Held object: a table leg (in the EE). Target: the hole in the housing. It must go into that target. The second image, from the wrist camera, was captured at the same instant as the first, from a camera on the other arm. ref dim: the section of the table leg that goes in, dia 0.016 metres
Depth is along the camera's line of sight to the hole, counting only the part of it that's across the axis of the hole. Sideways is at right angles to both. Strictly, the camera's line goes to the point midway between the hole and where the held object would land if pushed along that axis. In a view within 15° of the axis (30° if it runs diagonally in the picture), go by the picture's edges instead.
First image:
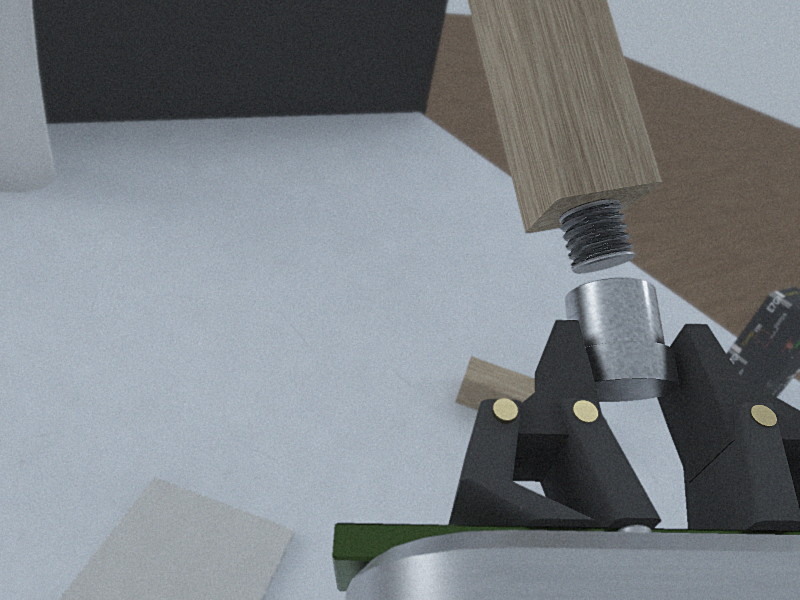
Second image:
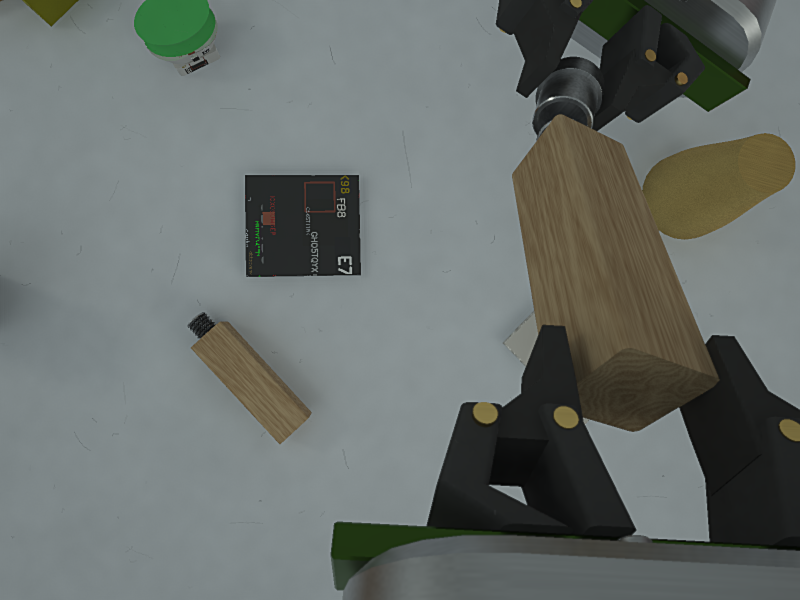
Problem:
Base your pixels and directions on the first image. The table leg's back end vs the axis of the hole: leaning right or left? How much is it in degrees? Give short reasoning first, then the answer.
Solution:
Tip at (603, 265)
50 mm back along its center line: (554, 85)
If it were straight, that would be at (582, 106)
The difference has a component of 23.8 px left
At about 3.88 px/mm, that's 23.8 / 3.88 = 6.1 mm
Its back end leans asin(6.1 / 50) = 7° that way, so its tip points right
So: Left, 7°
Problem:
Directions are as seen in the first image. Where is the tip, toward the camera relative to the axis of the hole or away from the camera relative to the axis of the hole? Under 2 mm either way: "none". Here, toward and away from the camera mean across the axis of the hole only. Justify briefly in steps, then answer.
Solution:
The first image: tip at (603, 265), hole at (608, 294)
The second image: tip at (559, 137), hole at (561, 123)
Let g be the gap along the axis, d the offset away from the first image's camera, and s the offset to the right in the first image
s ≈ -0.3 mm
In the first image it looks 7.4 mm out along the axis: 0.93 g - 0.37 d = 7.4
In the second image it looks 0.3 mm across the axis (right is positive): -0.77 d - 0.64 s = 0.3
Solving: g = 7.9 mm, d = -0.1 mm
So: none
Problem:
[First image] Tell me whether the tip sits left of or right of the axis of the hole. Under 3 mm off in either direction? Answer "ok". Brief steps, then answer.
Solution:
Tip at (603, 265), hole at (608, 294)
Gap along the axis ≈ 7.9 mm
Pushed straight in, it lands at (607, 294)
Its miss has a component of 1.2 px left
Scale that way ≈ 4.36 px/mm
Offset = 1.2 / 4.36 = 0.3 mm
So: ok
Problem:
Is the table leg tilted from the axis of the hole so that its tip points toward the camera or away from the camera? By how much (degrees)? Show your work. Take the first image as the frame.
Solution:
Tip at (603, 265)
50 mm back along its center line: (554, 85)
If it were straight, that would be at (582, 106)
The difference has a component of 32.4 px toward the camera
At about 2.47 px/mm, that's 32.4 / 2.47 = 13.1 mm
Its back end leans asin(13.1 / 50) = 15° that way, so its tip points away from the camera
So: Away, 15°
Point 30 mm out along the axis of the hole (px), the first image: (594, 189)
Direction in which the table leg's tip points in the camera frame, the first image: [0.20, 0.96, -0.18]
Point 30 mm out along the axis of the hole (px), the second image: (548, 176)
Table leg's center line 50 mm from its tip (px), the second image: (586, 233)
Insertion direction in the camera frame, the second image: [0.31, -0.76, 0.57]
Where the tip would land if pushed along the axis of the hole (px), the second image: (562, 123)
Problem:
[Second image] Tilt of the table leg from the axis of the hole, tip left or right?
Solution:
Left
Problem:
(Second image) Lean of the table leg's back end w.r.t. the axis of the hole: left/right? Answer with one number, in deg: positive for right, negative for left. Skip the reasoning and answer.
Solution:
+16
